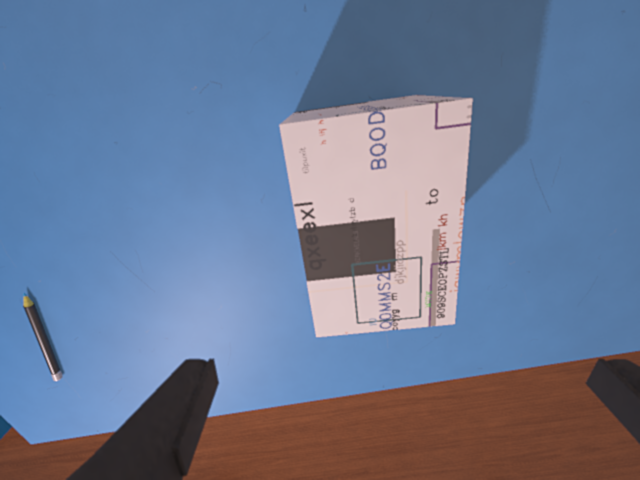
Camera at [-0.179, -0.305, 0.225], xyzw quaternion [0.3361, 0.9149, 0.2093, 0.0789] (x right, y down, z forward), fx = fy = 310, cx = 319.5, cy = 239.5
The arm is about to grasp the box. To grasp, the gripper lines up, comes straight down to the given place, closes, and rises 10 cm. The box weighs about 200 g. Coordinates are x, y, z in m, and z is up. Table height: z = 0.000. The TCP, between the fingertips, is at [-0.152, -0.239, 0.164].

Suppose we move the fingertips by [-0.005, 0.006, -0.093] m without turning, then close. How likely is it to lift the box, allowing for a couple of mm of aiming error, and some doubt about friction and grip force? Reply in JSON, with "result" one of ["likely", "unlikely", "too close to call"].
{"result": "likely"}
